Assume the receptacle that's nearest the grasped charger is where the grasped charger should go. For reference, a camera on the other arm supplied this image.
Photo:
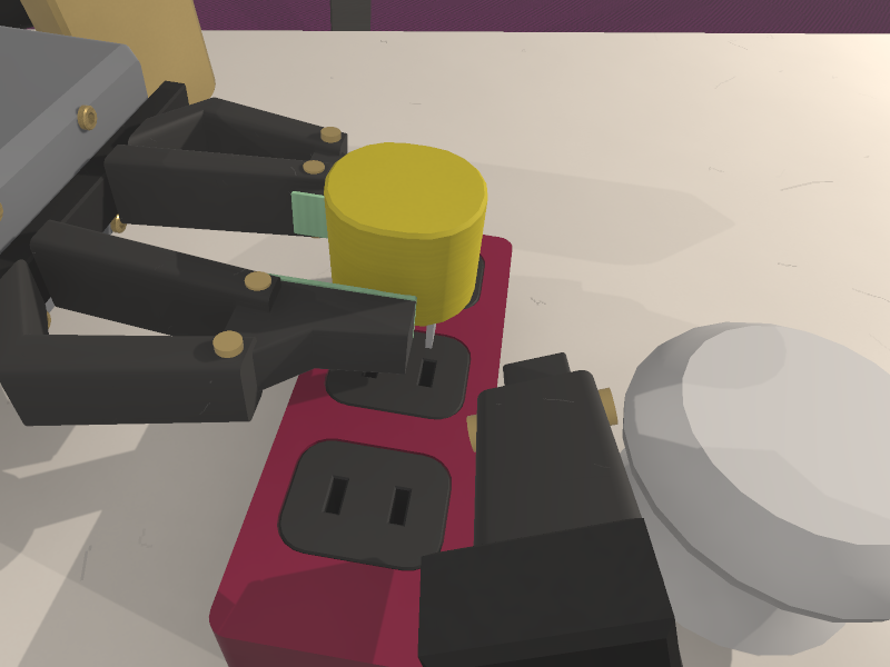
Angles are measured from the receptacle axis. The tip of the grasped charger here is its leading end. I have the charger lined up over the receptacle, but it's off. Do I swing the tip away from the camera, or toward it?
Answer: Toward the camera.
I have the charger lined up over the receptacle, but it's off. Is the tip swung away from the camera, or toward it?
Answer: Away from the camera.
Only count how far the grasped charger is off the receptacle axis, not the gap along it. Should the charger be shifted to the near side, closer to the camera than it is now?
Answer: Yes
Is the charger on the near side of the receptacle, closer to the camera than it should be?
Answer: No
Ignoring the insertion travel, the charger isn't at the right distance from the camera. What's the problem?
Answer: It's too far from the camera.
